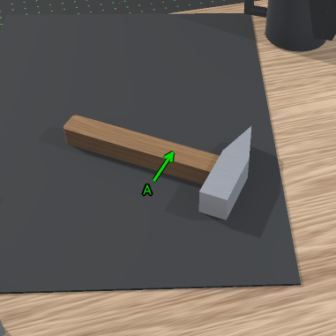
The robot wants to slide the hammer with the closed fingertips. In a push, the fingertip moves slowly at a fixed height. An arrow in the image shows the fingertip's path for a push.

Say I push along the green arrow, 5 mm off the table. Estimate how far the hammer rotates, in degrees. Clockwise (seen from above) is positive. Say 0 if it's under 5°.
28
